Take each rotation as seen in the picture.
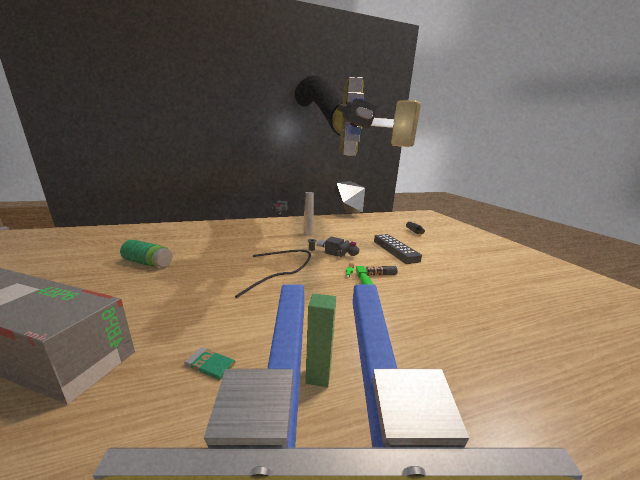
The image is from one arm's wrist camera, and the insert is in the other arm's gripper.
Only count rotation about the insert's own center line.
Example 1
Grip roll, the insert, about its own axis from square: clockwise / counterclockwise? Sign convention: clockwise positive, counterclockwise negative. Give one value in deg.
16
